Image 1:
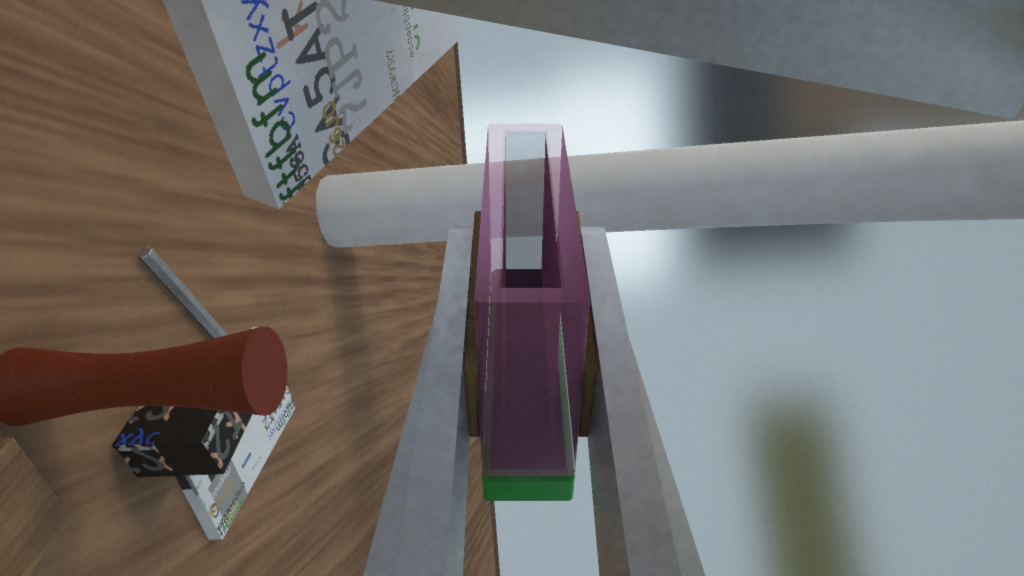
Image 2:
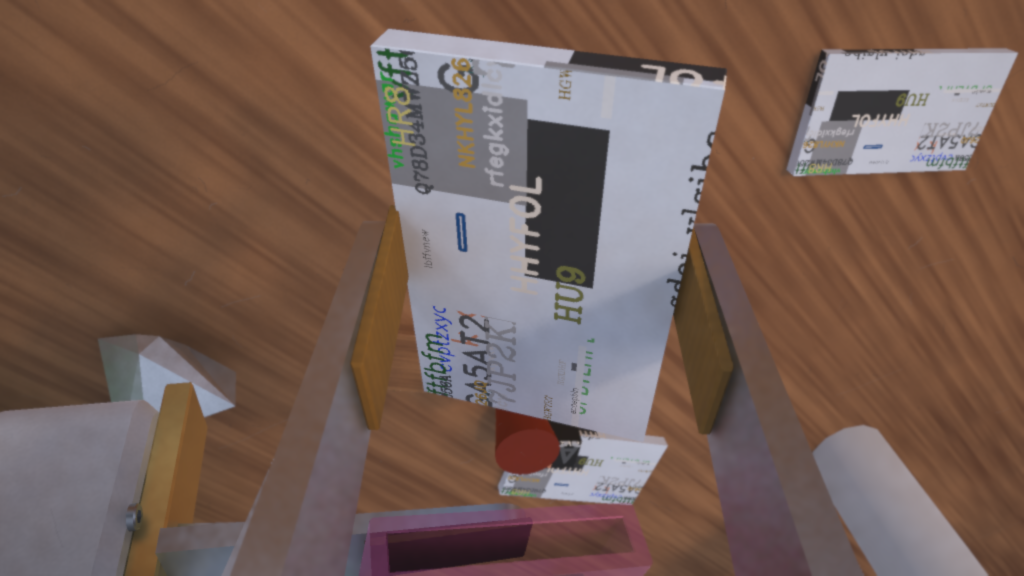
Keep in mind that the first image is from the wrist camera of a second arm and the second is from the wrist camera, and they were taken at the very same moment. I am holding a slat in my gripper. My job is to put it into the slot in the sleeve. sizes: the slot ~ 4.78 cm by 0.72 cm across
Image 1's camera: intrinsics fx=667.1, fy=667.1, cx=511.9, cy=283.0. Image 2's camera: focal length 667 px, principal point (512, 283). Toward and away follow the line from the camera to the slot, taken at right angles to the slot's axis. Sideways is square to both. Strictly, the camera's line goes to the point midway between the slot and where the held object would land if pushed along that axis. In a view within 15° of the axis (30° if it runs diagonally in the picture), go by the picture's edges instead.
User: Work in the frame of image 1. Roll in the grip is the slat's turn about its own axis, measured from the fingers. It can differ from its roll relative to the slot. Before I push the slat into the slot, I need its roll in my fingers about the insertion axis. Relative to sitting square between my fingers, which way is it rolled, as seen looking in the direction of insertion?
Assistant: Clockwise
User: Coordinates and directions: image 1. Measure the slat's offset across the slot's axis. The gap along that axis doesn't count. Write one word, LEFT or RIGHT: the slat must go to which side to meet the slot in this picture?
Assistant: RIGHT
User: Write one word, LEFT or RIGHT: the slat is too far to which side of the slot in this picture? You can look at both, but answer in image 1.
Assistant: LEFT
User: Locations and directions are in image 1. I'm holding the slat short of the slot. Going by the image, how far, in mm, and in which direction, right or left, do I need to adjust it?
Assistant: 23.0 mm, right
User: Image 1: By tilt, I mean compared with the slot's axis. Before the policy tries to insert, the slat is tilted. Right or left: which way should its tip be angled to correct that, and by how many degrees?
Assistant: Left, 2 degrees
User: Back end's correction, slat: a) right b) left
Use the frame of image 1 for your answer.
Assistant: a
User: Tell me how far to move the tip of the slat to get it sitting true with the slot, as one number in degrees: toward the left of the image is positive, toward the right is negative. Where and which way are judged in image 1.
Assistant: 2°
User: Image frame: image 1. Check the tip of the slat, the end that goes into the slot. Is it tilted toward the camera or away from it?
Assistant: Away from it
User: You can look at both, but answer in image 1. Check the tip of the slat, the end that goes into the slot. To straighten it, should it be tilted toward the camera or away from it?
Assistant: Toward the camera
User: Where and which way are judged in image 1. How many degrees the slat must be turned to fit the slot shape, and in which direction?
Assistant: 27° counterclockwise
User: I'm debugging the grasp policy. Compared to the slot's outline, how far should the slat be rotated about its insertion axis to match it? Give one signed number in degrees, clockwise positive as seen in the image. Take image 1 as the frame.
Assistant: -27°
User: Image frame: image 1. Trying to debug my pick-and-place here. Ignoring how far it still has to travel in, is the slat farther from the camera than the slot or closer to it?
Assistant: Farther
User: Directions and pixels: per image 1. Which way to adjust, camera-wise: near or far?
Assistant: Near.
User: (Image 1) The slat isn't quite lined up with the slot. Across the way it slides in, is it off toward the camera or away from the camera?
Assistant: away
